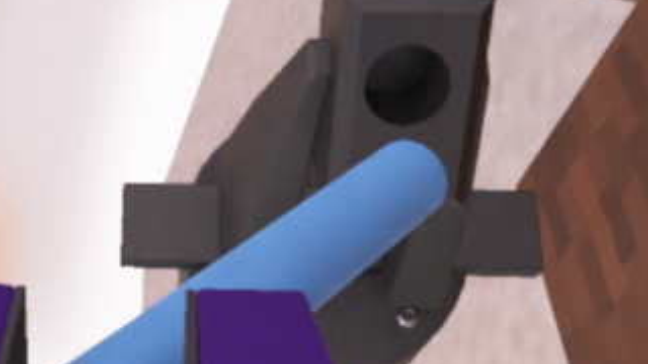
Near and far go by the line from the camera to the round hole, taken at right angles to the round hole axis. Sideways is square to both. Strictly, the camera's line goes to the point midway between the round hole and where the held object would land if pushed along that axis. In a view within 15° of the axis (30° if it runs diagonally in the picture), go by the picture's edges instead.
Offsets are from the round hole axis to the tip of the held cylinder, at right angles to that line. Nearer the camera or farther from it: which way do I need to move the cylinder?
Nearer the camera.
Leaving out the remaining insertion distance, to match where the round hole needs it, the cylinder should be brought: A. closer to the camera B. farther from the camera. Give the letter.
A
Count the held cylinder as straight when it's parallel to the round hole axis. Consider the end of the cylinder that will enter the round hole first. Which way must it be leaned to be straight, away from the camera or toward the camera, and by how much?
Toward the camera, 20°
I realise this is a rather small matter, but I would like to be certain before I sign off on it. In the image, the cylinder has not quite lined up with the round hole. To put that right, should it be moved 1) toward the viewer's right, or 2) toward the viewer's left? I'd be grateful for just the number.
1
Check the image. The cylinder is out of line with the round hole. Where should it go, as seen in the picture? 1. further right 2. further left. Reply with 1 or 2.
1
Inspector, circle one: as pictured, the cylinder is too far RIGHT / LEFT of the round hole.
Left
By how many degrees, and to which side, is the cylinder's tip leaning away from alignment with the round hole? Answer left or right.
28 degrees, right
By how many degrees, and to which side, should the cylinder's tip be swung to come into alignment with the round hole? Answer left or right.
28 degrees, left
